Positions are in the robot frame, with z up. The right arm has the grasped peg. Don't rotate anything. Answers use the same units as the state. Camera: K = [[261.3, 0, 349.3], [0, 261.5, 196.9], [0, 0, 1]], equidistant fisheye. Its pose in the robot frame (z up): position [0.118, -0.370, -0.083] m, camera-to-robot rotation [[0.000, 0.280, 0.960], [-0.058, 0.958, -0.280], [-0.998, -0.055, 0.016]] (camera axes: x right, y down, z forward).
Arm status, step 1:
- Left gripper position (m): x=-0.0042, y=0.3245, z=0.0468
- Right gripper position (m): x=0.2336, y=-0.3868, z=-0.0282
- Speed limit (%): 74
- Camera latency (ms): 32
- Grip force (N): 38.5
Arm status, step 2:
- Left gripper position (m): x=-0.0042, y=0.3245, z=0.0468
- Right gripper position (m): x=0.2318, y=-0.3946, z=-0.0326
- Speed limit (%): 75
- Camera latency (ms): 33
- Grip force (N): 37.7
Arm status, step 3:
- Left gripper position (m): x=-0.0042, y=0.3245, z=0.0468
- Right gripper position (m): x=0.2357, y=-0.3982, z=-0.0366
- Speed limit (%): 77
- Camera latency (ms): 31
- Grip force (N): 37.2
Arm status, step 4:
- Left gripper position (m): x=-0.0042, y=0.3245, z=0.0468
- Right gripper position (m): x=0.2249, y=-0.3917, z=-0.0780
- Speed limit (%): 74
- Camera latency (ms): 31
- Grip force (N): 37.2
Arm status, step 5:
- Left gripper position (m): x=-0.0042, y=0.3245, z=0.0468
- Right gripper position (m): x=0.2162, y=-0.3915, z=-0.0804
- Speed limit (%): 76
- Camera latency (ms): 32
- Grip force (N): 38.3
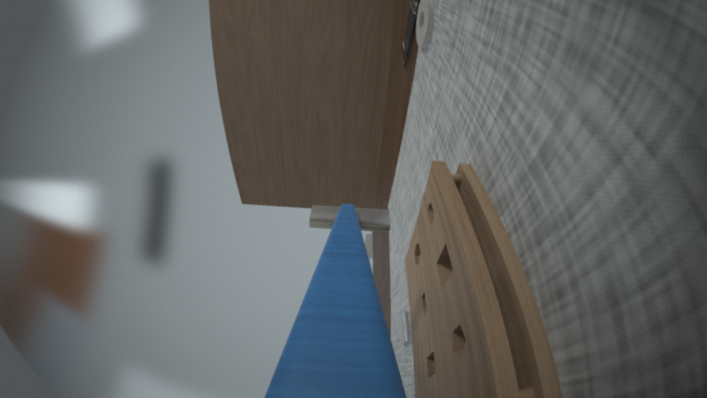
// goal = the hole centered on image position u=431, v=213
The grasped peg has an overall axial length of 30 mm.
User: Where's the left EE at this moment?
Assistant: x=-0.0042, y=0.3245, z=0.0468
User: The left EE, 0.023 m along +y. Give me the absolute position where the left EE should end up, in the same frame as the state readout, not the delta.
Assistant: x=-0.0042, y=0.3475, z=0.0468
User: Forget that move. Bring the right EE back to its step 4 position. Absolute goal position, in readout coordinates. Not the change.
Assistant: x=0.2249, y=-0.3917, z=-0.0780
